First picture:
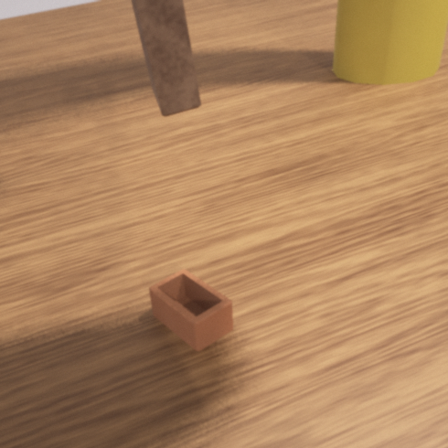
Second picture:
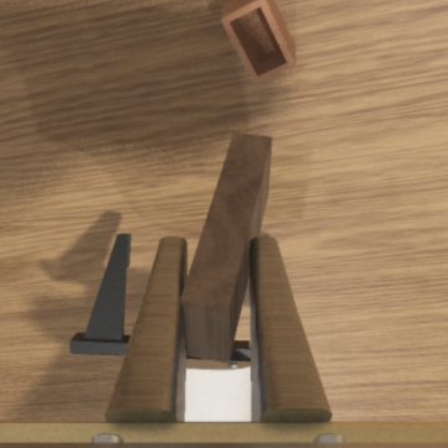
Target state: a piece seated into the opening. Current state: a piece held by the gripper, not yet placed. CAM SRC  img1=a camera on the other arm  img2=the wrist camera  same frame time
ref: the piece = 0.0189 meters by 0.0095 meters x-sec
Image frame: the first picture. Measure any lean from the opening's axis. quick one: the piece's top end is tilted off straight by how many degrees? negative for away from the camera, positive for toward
+5°
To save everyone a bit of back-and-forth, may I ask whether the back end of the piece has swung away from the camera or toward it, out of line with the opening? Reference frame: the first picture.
Toward
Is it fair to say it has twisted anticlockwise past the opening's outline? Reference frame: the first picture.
No
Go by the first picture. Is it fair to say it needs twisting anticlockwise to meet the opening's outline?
Yes
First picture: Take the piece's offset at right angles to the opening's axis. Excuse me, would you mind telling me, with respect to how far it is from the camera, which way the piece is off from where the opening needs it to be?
Too near the camera
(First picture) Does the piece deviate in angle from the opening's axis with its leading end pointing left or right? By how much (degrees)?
6° right
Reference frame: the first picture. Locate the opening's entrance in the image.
(189, 293)
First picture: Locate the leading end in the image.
(175, 98)
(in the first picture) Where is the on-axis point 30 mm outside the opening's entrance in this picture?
(180, 213)
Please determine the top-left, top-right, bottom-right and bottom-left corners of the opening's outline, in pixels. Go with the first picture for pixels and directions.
(156, 287), (182, 273), (223, 300), (196, 316)
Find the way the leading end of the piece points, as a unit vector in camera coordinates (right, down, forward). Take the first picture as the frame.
[0.21, 0.73, 0.64]
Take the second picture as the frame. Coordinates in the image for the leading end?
(252, 163)
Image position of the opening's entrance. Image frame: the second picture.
(258, 43)
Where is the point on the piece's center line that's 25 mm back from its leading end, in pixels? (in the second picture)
(233, 233)
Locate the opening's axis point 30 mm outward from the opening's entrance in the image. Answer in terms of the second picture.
(253, 90)
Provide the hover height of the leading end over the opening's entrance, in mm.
63.1
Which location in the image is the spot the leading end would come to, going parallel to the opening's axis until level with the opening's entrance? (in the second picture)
(264, 47)
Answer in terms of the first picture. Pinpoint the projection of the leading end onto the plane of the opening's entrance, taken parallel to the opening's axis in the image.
(195, 295)
